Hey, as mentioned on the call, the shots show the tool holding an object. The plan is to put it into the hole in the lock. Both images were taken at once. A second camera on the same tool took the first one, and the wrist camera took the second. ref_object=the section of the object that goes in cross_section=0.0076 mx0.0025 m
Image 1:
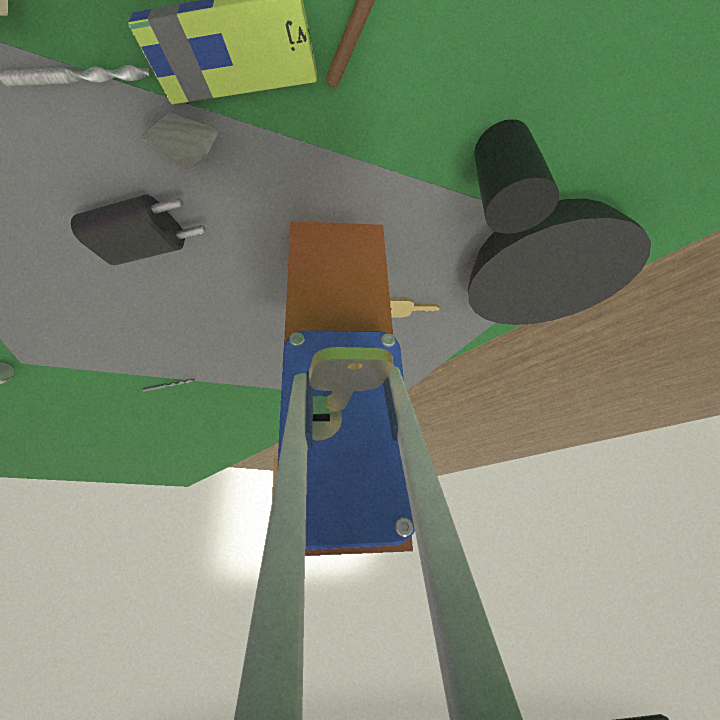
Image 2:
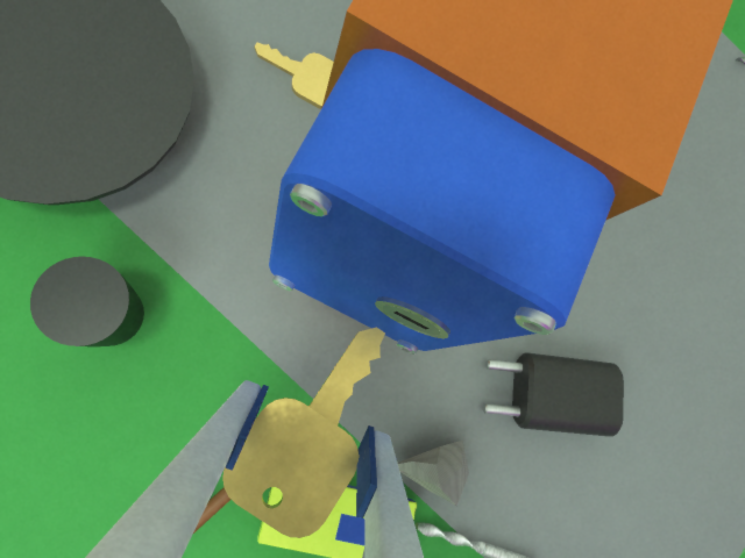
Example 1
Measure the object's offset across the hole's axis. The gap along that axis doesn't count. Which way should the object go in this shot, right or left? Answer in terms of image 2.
It should go right.

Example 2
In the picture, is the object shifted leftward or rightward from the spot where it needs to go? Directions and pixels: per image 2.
It's shifted leftward.

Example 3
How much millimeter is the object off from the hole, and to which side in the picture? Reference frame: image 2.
5 mm to the left

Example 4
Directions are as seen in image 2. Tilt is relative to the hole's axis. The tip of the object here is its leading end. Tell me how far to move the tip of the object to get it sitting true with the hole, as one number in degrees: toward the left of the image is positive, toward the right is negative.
7°

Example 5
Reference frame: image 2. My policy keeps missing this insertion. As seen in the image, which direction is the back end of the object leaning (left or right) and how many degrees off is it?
Left, 7 degrees

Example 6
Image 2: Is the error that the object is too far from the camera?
Yes

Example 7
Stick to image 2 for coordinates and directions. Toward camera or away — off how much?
1 mm away from the camera.

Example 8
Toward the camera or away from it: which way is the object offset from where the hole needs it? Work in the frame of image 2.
Away
